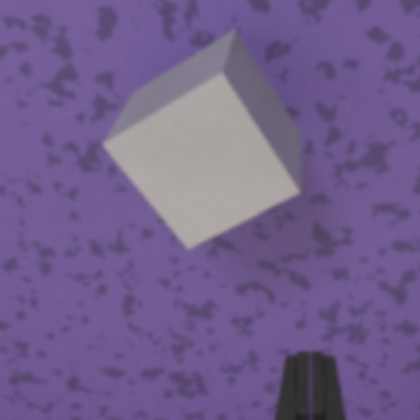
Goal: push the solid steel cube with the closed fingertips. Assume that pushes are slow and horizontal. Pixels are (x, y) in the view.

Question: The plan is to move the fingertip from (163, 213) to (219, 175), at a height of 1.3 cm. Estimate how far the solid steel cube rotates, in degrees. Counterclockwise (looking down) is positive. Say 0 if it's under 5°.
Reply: 27

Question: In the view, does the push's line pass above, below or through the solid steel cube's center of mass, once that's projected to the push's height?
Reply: Below it

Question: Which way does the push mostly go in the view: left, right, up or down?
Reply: right
